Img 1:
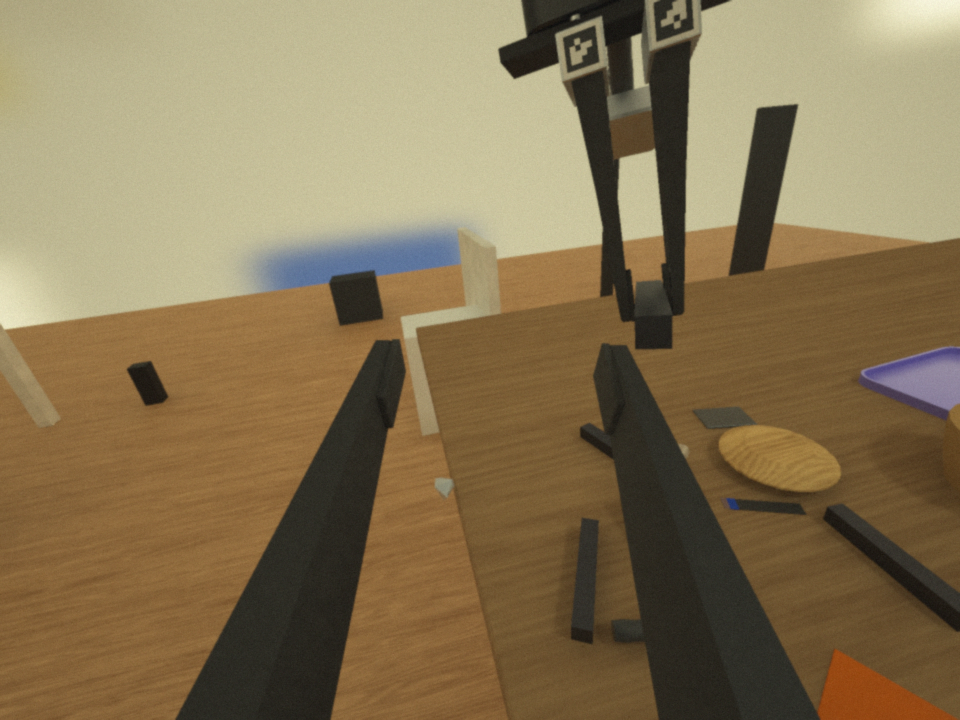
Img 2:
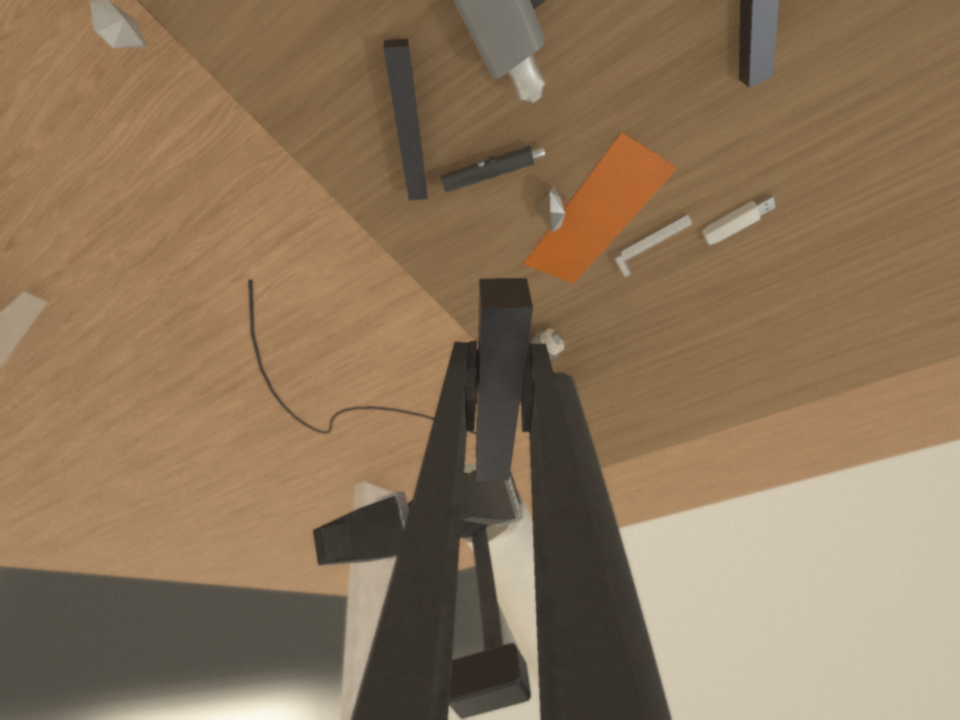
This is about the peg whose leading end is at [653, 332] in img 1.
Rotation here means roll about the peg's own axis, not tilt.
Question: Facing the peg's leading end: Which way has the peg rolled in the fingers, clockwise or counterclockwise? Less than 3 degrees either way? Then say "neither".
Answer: Clockwise

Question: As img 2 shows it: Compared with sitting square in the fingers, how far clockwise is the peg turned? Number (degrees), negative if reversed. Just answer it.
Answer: -5

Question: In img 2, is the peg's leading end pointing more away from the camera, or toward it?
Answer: Away

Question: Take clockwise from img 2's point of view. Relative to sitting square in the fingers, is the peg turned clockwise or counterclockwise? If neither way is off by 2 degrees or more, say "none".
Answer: Counterclockwise
